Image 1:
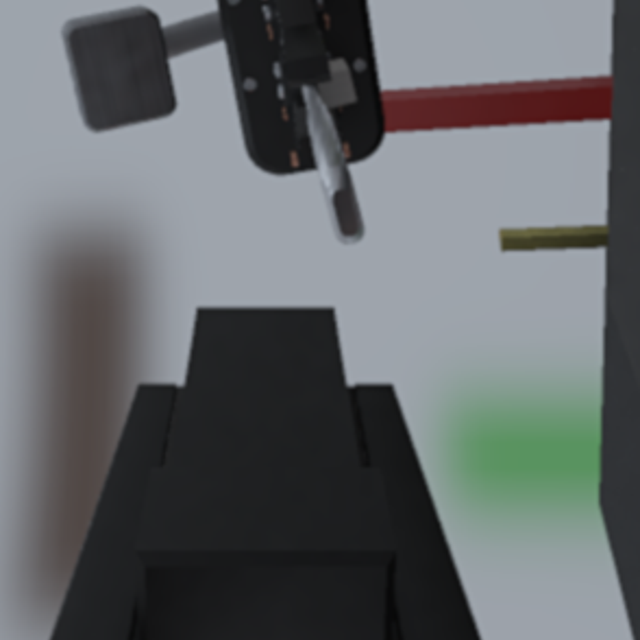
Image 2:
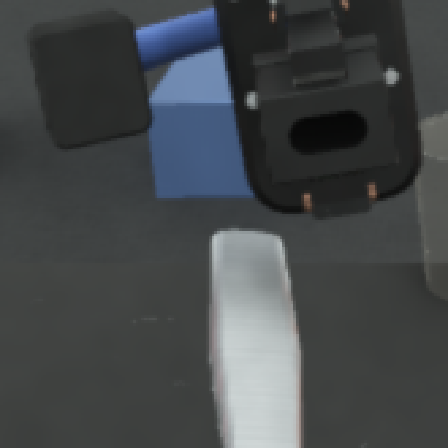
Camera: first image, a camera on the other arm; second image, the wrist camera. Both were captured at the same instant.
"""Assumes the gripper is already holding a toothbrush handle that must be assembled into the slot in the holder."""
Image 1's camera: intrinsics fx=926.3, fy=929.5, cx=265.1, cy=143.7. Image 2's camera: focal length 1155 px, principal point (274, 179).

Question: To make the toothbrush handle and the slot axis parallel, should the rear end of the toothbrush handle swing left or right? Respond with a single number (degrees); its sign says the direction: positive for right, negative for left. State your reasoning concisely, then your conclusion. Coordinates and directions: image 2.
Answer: Leading end at (246, 238)
50 mm back along its center line: (254, 347)
If it were straight, that would be at (235, 349)
The difference has a component of 19.4 px right
At about 7.12 px/mm, that's 19.4 / 7.12 = 2.7 mm
Its rear end leans asin(2.7 / 50) = 3° that way, so its leading end points left
Final answer: -3
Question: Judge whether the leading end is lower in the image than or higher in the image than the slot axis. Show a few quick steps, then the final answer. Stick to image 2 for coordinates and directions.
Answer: Leading end at (246, 238), slot at (328, 132)
Gap along the axis ≈ 21.5 mm
Pushed straight in, it lands at (249, 204)
Its miss has a component of 72.2 px toward the bottom of the picture
Scale that way ≈ 4.87 px/mm
Offset = 72.2 / 4.87 = 14.8 mm
Final answer: Lower
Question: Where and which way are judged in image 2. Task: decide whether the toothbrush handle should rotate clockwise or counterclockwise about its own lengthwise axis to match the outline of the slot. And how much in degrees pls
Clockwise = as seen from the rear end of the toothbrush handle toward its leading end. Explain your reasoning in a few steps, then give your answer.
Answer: Across its leading end, its midline runs from (225, 236) to (267, 239)
Matched to the slot, that would run from (225, 242) to (267, 234)
So it's rolled about 15° clockwise
Final answer: Counterclockwise, 15°
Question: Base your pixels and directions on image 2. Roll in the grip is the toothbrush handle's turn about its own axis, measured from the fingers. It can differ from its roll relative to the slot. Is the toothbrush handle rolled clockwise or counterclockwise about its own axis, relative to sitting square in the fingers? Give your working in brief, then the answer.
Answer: Across its leading end, its midline runs from (225, 236) to (267, 239)
Square in the fingers, that would run from (225, 238) to (267, 238)
So it's rolled about 5° clockwise
Final answer: Clockwise
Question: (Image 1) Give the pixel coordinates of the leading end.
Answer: (345, 213)
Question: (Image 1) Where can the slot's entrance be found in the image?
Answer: (265, 394)
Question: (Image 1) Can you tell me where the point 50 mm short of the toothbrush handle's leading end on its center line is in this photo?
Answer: (325, 142)
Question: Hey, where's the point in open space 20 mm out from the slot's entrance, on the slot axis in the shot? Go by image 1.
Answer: (265, 326)
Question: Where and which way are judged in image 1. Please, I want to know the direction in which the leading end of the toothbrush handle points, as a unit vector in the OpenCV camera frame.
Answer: [0.00, 0.21, -0.98]
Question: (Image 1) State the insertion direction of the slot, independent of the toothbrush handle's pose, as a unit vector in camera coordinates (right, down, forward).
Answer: [0.00, 0.27, -0.96]
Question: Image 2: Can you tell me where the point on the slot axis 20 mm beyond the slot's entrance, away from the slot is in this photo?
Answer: (332, 157)
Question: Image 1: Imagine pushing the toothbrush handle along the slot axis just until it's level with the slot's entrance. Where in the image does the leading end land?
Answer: (358, 270)
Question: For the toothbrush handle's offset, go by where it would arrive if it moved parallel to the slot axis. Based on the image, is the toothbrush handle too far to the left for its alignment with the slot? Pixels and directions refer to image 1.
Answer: No
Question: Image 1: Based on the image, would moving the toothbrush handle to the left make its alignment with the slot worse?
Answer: No
